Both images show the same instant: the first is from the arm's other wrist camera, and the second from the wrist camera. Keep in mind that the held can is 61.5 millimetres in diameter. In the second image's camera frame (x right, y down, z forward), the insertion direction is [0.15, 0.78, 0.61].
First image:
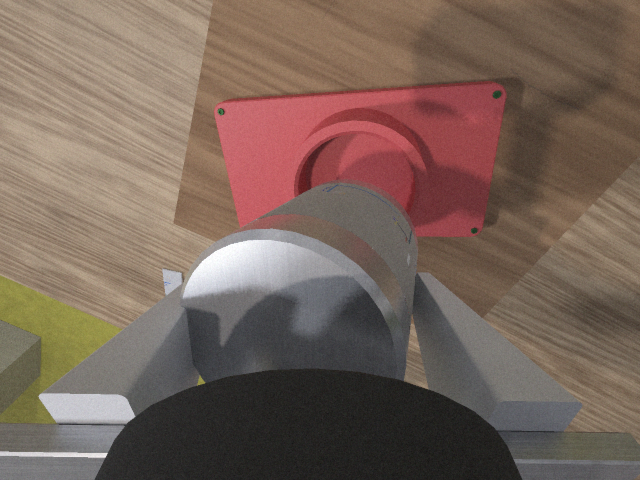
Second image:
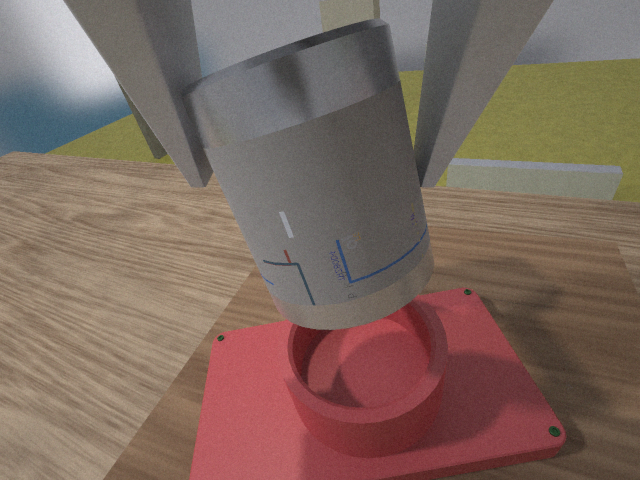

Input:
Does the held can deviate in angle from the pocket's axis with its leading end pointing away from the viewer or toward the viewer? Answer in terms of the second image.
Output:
toward
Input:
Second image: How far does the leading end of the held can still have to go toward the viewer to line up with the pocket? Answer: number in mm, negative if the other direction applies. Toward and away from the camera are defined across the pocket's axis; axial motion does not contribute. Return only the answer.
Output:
-5.6
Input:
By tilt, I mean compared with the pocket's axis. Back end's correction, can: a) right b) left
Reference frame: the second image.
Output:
a
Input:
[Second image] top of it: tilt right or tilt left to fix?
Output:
right
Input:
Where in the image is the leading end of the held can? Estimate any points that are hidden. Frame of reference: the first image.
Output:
(348, 246)
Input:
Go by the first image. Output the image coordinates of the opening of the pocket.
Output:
(354, 194)
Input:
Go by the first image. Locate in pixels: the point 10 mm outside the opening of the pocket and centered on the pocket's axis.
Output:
(353, 201)
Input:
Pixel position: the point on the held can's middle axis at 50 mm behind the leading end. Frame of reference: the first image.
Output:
(313, 297)
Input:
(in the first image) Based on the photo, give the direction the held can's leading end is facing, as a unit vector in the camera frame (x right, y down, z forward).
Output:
[0.30, -0.31, 0.90]
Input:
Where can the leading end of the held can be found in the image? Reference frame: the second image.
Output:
(351, 275)
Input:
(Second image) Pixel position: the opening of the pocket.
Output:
(359, 336)
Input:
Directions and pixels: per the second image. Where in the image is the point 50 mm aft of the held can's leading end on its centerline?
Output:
(311, 149)
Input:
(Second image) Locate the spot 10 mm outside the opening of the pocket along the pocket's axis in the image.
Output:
(357, 323)
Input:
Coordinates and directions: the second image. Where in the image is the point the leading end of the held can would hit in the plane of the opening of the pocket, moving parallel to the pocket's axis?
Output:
(361, 346)
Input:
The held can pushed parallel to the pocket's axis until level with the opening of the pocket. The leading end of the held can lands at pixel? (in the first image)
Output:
(354, 203)
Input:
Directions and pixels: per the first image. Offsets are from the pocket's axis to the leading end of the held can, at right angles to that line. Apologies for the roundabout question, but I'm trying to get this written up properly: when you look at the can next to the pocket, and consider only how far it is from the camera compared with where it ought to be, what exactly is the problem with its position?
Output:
It's too far from the camera
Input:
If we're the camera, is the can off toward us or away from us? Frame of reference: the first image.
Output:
away from us
